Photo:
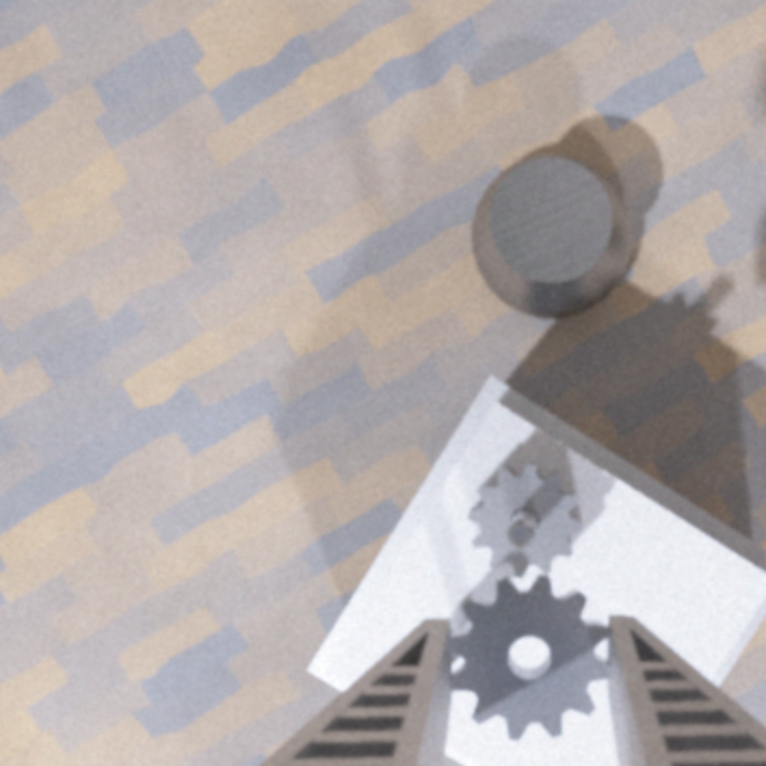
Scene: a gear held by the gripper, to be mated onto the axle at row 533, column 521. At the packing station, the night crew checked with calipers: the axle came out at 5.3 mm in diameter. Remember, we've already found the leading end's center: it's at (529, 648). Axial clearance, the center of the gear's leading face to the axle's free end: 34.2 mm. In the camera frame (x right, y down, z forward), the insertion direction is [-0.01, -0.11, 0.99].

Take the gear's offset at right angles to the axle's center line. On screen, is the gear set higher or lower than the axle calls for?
lower
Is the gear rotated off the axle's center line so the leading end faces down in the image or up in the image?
Down
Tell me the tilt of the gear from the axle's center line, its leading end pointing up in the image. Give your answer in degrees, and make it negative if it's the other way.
-6
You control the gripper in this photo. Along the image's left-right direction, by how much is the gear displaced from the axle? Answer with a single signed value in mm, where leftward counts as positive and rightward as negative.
-2.2 mm
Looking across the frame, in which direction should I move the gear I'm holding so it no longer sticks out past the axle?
To the left.
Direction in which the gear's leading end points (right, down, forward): [-0.04, 0.00, 1.00]
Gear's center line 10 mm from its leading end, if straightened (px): (527, 662)
